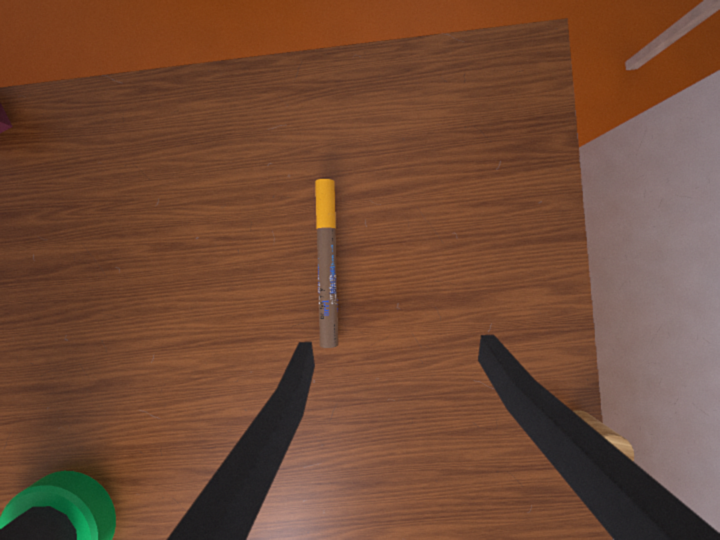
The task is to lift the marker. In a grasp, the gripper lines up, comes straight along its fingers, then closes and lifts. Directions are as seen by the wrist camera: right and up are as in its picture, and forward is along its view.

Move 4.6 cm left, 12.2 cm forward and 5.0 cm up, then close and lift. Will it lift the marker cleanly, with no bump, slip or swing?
Yes

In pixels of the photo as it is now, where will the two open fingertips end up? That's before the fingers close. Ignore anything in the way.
[283, 251] and [362, 247]

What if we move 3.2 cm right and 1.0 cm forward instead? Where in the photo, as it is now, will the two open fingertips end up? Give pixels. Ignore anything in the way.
[388, 347] and [541, 341]

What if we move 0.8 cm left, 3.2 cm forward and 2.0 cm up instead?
[308, 298] and [437, 292]

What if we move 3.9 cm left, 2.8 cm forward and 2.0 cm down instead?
[245, 376] and [377, 371]

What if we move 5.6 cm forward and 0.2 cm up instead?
[328, 323] and [439, 319]
